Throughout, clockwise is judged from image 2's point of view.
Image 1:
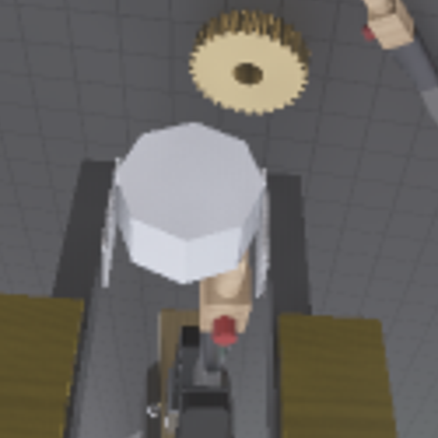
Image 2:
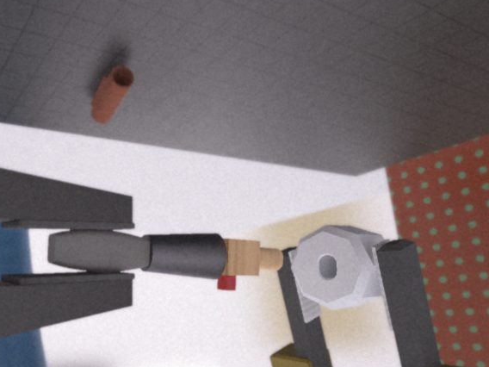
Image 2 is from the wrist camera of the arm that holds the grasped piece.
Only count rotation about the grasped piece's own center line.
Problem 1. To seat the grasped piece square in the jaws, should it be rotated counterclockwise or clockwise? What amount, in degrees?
0.0°

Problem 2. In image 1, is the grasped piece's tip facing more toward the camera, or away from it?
toward
